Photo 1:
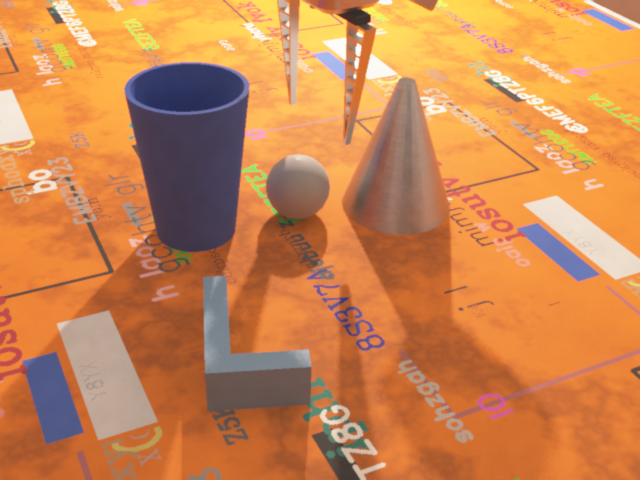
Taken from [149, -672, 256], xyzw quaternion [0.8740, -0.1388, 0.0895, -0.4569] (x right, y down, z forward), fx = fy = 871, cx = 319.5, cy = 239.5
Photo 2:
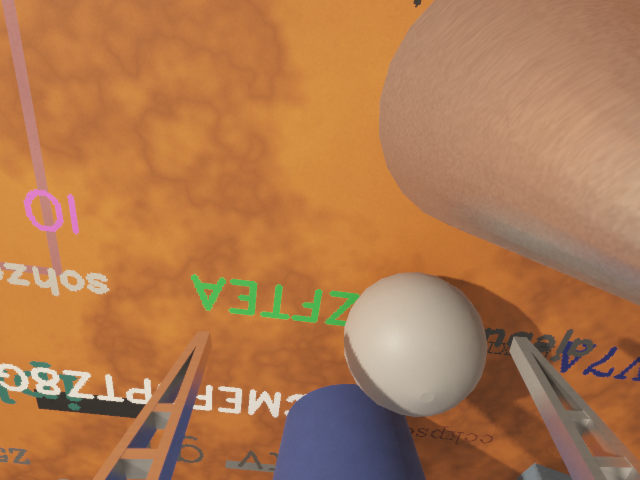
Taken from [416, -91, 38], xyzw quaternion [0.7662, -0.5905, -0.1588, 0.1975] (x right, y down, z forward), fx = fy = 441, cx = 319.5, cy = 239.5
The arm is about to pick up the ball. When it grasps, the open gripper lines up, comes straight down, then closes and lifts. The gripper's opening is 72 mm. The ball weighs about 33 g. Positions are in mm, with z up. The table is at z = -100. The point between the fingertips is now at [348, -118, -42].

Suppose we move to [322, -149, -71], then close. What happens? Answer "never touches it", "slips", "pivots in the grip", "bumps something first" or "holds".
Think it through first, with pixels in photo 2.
Open fingertips: [311, 354] and [527, 358]
Their height above the table: 29 mm
Way in: clear.
The fingers overlap it by 18 mm from their tips.
Width at the pads: 45 mm
Once gripped, the pads press on it about 10° from head-on.
Weight: about 33 g
Center of mass: [412, 341], 1 mm horizontally from the middle of where it's gripped
The pads can hold that.
Answer: holds
